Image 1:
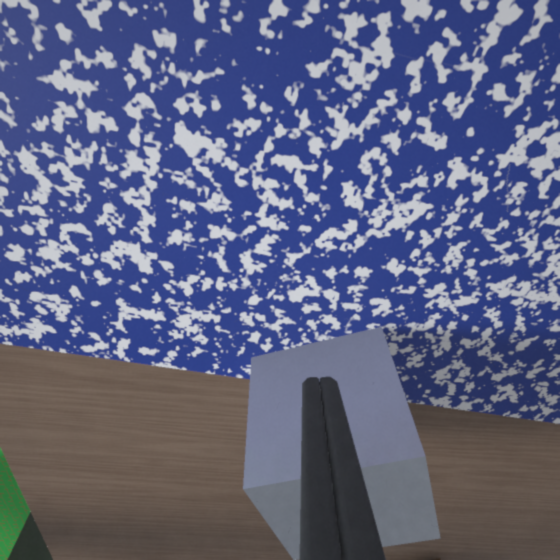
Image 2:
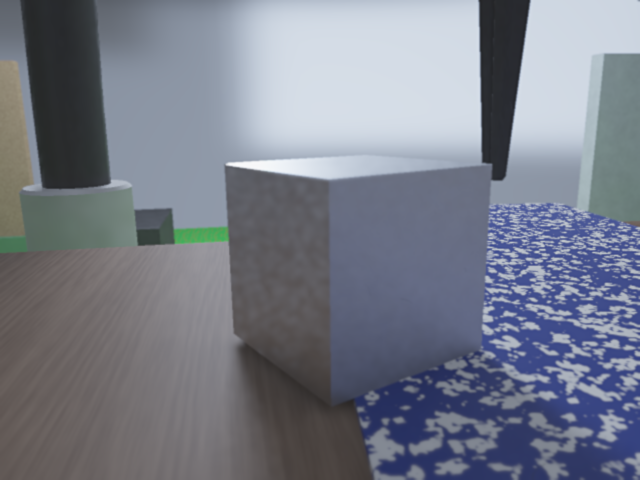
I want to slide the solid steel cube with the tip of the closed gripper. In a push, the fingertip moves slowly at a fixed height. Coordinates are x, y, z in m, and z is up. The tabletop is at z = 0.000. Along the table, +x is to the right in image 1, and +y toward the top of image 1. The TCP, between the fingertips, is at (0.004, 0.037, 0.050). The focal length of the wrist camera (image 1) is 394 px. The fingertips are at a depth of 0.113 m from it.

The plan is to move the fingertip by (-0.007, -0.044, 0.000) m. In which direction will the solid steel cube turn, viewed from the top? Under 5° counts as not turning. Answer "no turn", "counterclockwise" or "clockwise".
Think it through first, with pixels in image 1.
The push goes from (319, 381) to (291, 466).
In image 1, it goes mostly down.
The center of mass is at (338, 440). Projected to the push's height, it's at (345, 490).
The push's line passes left of the center of mass.
Pushing down, left of the center of mass, turns it counterclockwise.
Answer: counterclockwise

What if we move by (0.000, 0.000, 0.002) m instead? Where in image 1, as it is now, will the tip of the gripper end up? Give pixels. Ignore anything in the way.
(319, 386)

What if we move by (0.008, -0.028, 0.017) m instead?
(346, 492)

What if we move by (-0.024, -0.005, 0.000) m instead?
(237, 393)

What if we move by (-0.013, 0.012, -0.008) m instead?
(272, 330)

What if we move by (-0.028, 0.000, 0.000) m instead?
(222, 382)
